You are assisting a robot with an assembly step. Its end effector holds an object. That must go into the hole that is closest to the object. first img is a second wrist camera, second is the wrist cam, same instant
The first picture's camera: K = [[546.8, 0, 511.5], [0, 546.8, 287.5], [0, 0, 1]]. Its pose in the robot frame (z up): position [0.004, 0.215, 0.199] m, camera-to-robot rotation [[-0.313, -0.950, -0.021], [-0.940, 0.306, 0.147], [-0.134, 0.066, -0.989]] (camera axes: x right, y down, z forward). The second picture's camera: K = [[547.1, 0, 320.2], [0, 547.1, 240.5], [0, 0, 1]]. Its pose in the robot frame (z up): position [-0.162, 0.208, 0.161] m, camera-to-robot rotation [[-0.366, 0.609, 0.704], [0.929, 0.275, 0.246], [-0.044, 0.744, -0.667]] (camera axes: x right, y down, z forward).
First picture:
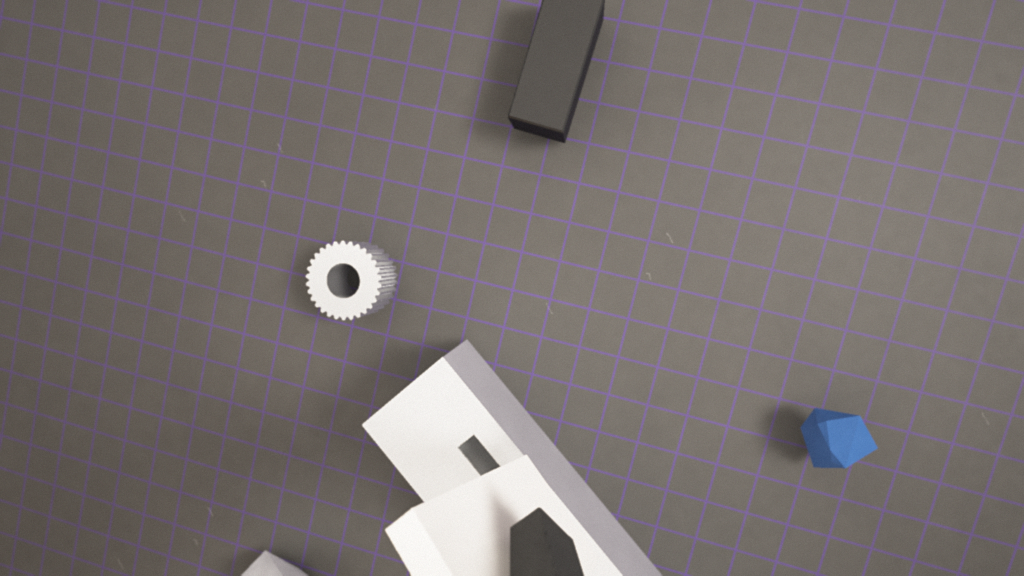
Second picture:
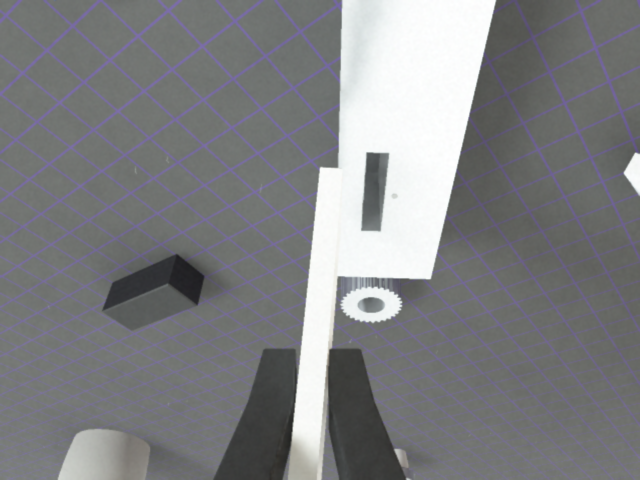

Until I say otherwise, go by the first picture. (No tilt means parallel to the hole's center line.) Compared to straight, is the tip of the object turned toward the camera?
No

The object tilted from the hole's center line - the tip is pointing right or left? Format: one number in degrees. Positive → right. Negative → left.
11.0

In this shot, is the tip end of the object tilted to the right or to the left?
It's tilted to the right.
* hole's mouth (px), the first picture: (500, 483)
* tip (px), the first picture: (553, 510)
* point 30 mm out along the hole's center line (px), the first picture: (482, 531)
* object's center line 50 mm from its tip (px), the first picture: (503, 564)
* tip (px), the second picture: (331, 200)
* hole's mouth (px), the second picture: (374, 195)
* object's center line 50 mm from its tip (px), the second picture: (315, 378)
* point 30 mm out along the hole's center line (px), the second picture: (376, 269)
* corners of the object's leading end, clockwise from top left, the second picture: (320, 166), (342, 168), (341, 227), (322, 226)
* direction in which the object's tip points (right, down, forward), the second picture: [0.09, -0.90, 0.44]
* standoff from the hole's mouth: 15 mm
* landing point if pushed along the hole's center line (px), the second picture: (333, 165)
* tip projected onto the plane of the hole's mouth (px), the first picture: (556, 487)

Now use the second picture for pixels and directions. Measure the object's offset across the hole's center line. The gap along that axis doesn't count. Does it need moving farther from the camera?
Yes.

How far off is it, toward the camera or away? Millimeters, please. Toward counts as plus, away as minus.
+12 mm
